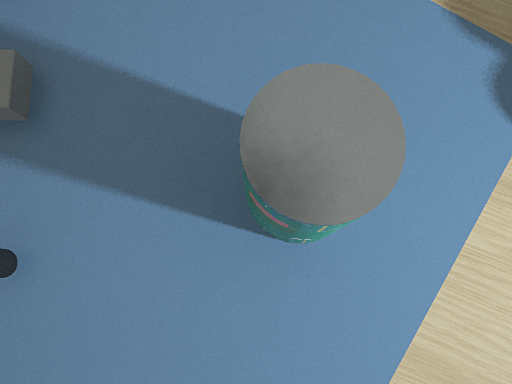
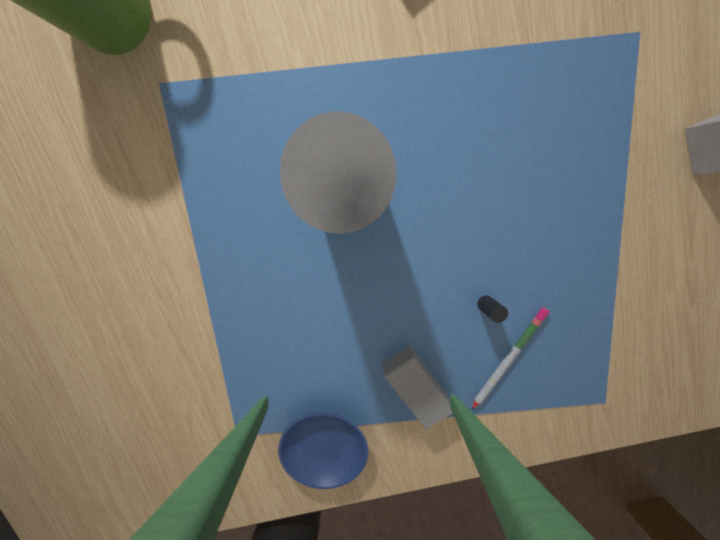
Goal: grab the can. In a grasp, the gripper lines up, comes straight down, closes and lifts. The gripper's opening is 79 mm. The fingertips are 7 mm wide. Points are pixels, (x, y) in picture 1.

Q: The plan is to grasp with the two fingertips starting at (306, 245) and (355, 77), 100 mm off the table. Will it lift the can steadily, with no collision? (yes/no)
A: yes
